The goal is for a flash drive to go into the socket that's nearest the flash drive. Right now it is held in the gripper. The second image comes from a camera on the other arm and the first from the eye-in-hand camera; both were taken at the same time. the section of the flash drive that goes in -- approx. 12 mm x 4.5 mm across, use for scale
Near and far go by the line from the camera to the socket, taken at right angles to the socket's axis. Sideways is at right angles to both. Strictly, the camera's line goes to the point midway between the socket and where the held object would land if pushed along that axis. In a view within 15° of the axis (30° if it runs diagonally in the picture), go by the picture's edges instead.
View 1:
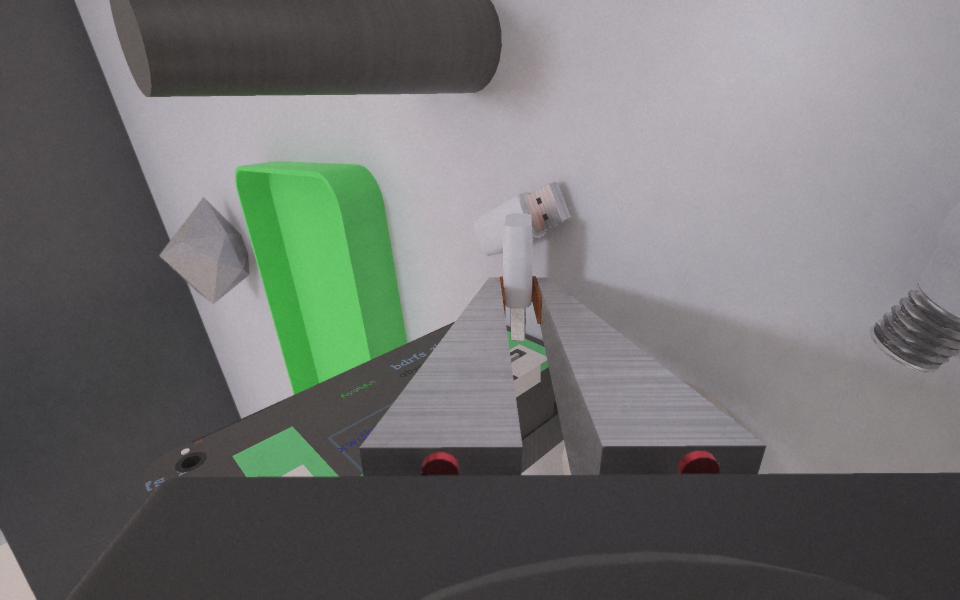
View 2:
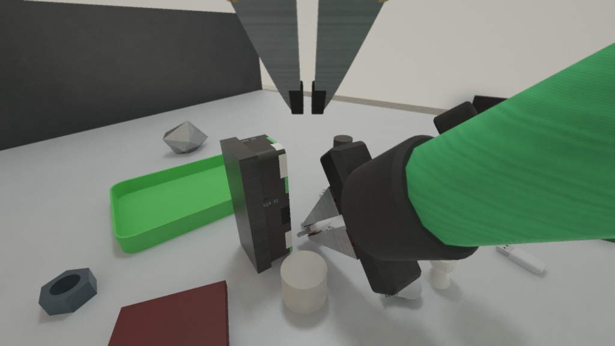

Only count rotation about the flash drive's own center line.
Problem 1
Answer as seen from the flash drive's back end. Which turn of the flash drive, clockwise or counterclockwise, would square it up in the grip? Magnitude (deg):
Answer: counterclockwise, 7 degrees
